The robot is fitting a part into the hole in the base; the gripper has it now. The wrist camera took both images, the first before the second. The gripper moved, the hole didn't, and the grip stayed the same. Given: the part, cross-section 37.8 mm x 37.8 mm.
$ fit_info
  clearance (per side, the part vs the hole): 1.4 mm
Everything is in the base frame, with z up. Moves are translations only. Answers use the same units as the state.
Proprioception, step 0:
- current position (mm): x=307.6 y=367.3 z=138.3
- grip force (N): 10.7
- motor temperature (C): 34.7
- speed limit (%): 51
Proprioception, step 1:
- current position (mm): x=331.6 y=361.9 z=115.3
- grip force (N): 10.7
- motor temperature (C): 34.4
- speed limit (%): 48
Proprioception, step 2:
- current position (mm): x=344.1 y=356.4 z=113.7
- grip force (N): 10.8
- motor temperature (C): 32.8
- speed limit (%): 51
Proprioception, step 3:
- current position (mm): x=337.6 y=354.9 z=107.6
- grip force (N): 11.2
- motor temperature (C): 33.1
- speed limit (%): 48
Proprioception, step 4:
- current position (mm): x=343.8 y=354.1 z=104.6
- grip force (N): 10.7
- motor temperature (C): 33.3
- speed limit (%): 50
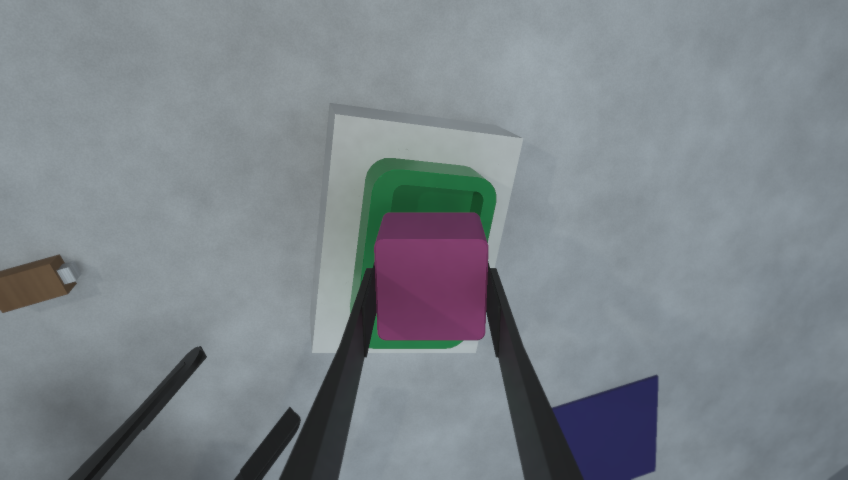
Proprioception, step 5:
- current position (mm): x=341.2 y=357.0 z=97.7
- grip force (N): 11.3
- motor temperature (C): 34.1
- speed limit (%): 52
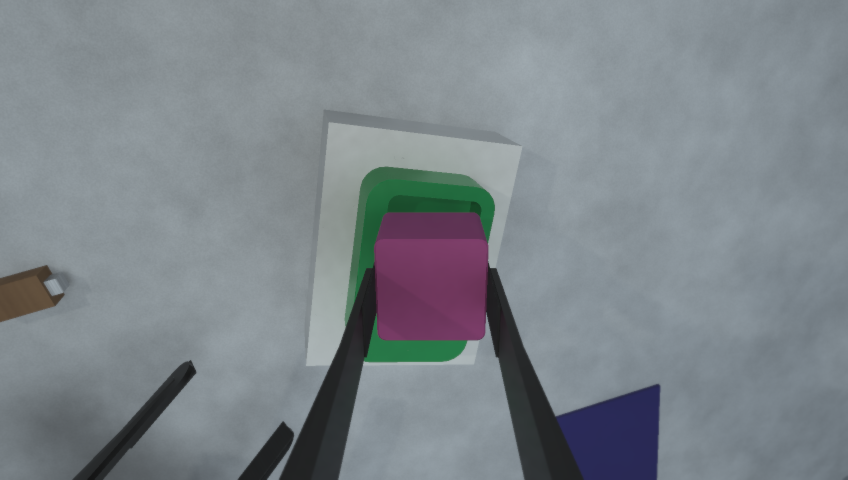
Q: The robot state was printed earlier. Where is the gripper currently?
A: x=341.2 y=357.0 z=97.7

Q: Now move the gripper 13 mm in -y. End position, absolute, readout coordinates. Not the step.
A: x=341.2 y=344.0 z=97.7

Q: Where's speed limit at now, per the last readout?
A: 52%
